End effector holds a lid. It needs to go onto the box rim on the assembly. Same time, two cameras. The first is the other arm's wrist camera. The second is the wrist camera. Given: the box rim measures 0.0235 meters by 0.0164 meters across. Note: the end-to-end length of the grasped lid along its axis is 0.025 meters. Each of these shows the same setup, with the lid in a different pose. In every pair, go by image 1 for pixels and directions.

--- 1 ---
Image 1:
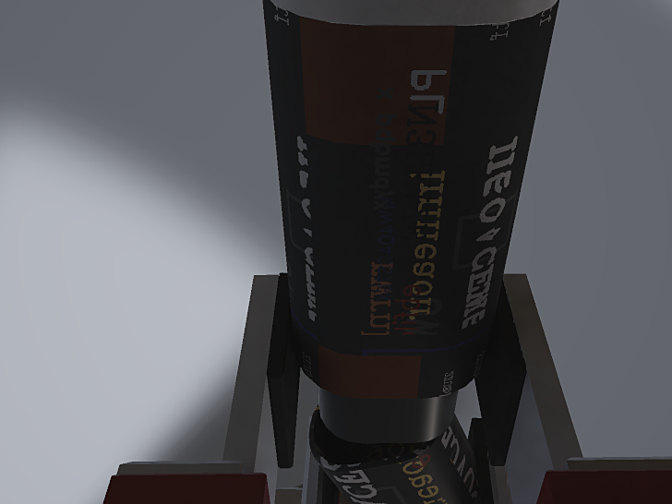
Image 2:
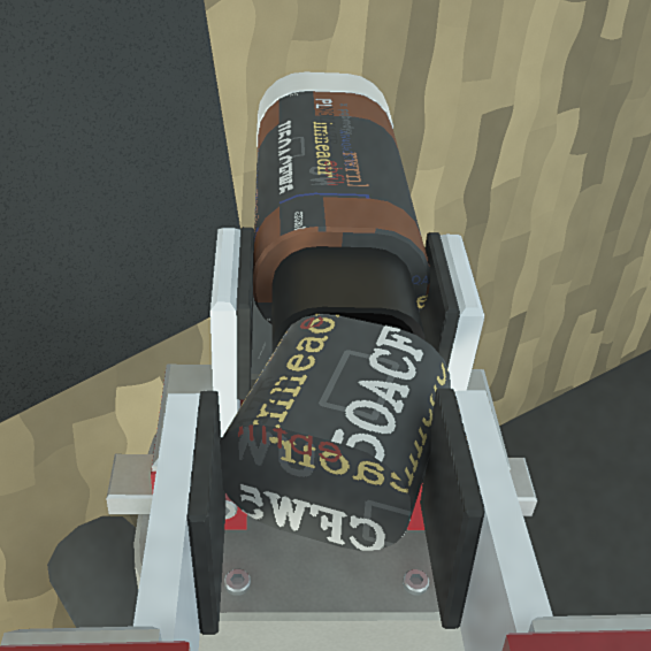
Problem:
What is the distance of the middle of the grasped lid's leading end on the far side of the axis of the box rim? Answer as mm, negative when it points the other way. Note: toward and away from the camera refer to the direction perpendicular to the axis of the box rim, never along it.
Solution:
0.0
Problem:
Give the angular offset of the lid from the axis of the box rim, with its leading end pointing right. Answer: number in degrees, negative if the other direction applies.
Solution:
-21

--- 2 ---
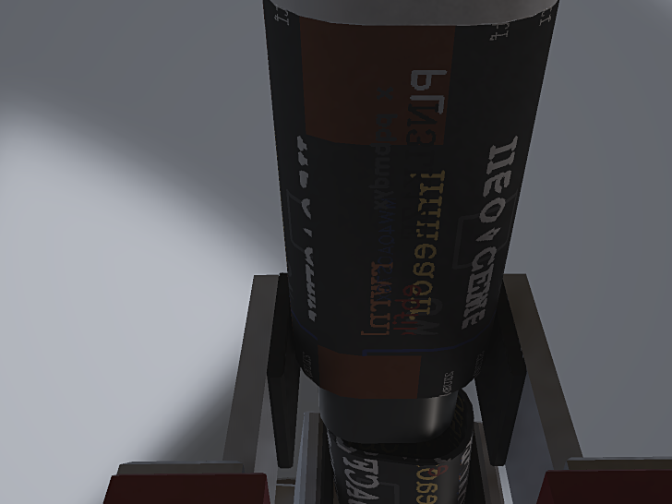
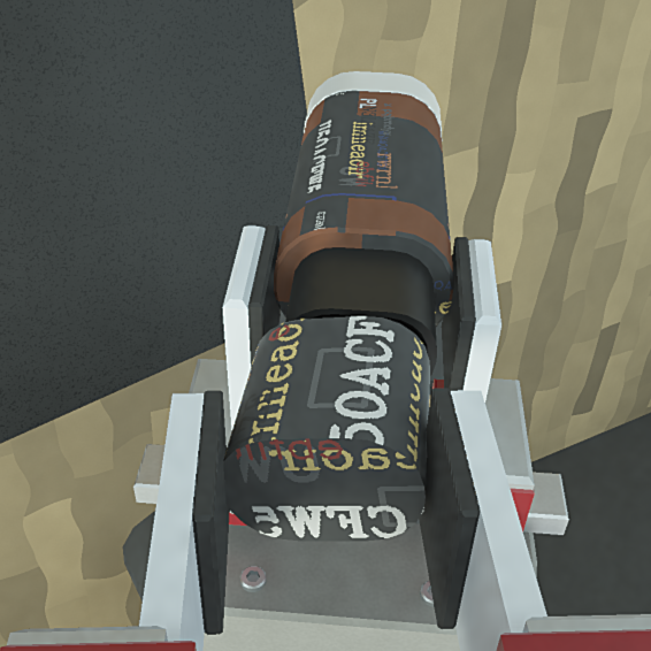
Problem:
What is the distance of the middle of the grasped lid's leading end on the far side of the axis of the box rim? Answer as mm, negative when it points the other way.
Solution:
-0.2
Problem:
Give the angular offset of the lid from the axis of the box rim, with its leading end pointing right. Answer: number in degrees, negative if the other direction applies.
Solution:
-3
